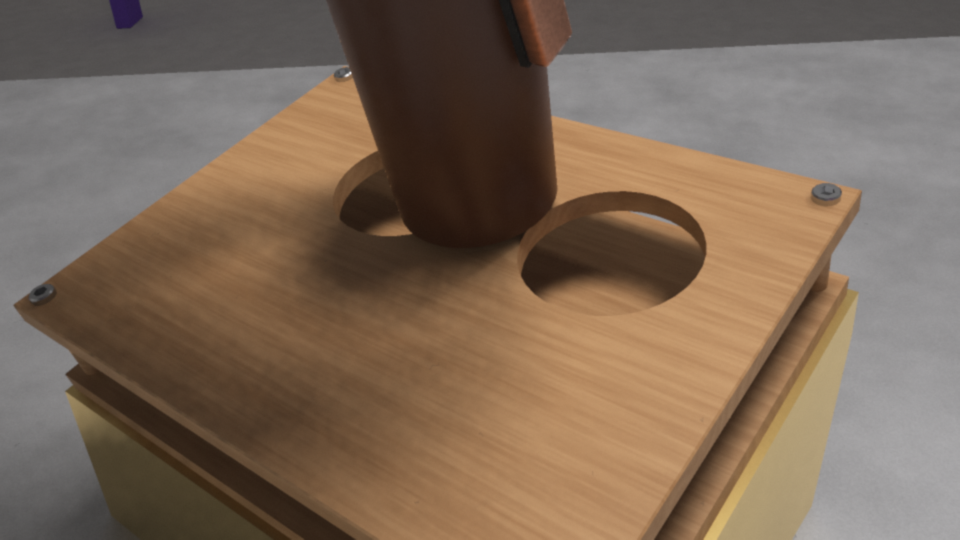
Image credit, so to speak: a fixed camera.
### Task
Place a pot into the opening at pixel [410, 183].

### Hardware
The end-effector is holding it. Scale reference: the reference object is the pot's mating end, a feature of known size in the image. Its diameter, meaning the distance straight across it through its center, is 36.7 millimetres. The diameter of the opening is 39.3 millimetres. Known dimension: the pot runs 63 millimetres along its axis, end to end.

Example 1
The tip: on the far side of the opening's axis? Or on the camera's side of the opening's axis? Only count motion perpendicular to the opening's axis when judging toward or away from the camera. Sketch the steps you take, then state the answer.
Tip at (477, 195), opening at (410, 183)
Gap along the axis ≈ 2.8 mm
Pushed straight in, it lands at (480, 204)
Its miss has a component of 37.3 px towards the camera
Scale that way ≈ 2.46 px/mm
Offset = 37.3 / 2.46 = 15.2 mm
Final answer: camera's side
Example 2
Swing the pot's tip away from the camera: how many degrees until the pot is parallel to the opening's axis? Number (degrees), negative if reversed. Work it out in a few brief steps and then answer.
Tip at (477, 195)
30 mm back along its center line: (453, 80)
If it were straight, that would be at (452, 80)
The difference has a component of 0.6 px towards the camera
At about 2.38 px/mm, that's 0.6 / 2.38 = 0.3 mm
Its back end leans asin(0.3 / 30) = 1° that way, so its tip points away from the camera
Final answer: -1
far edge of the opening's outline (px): (402, 142)
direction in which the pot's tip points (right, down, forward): [0.17, 0.73, 0.66]
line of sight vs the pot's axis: 53°
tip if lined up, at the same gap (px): (408, 174)
